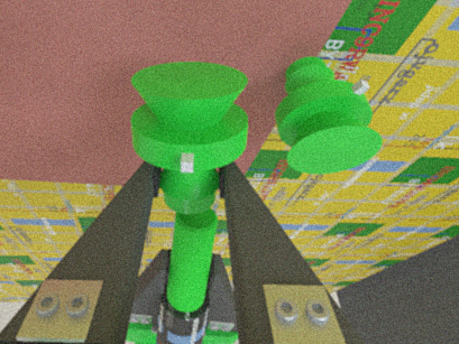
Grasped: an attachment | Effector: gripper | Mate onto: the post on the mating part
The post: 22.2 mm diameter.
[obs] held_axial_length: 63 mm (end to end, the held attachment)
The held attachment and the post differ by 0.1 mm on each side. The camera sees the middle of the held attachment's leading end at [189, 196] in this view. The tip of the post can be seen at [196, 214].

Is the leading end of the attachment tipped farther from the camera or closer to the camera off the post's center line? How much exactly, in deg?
1° farther
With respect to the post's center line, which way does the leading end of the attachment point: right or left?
right
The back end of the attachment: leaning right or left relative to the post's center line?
left
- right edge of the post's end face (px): [215, 217]
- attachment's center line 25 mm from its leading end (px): [189, 154]
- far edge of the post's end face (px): [198, 202]
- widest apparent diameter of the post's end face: 37 px
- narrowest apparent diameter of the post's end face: 26 px
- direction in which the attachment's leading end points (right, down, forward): [0.00, 0.91, 0.41]
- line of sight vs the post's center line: 49°
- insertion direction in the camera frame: [-0.10, 0.91, 0.41]
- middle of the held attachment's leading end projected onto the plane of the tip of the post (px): [187, 212]
